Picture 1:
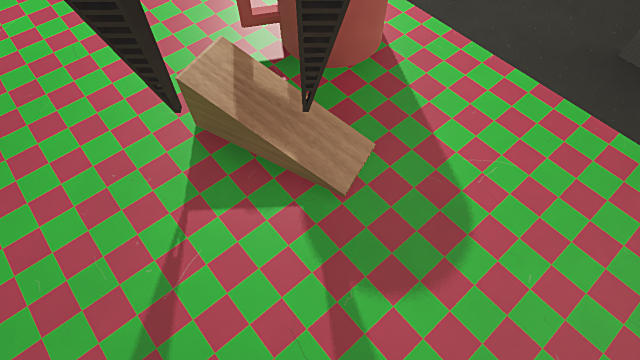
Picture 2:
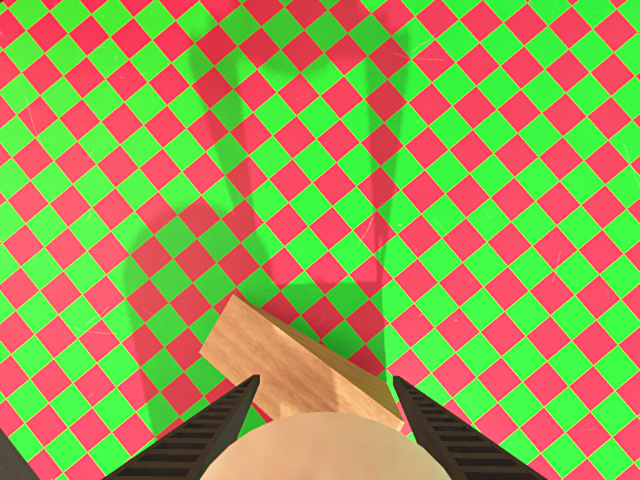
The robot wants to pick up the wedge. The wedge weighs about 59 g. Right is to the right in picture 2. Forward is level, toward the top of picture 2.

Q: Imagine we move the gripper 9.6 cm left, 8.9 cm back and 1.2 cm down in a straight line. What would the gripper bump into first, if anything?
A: The wedge
